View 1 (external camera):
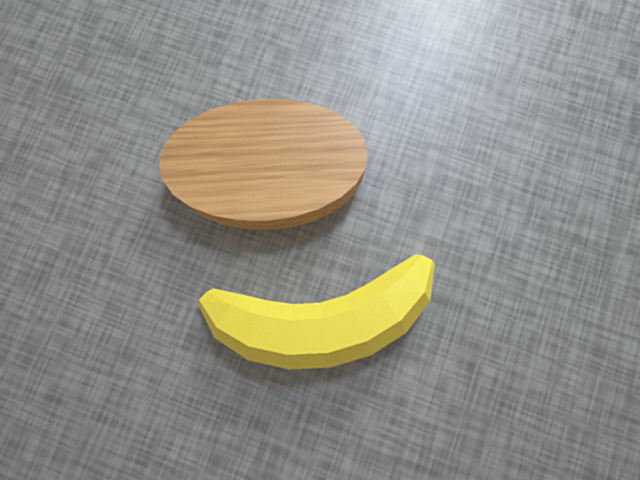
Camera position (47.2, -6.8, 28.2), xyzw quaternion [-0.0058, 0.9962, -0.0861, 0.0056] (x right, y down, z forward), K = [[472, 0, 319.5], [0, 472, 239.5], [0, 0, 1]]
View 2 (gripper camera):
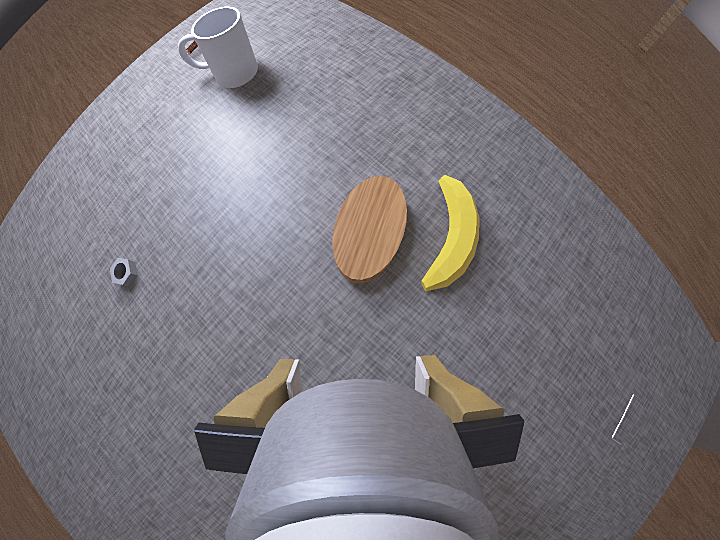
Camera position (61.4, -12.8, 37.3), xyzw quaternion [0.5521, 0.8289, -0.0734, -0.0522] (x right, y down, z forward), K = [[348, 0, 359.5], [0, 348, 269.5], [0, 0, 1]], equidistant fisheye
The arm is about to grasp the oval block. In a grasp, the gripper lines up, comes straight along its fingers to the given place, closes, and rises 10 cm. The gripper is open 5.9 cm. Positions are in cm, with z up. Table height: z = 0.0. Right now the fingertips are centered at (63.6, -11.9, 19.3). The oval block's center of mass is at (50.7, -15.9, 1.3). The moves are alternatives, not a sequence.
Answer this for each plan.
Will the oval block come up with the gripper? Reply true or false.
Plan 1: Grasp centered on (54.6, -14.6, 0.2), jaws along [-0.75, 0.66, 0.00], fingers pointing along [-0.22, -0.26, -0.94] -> false
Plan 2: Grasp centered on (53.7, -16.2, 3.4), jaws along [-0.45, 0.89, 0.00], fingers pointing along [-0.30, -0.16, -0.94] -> false
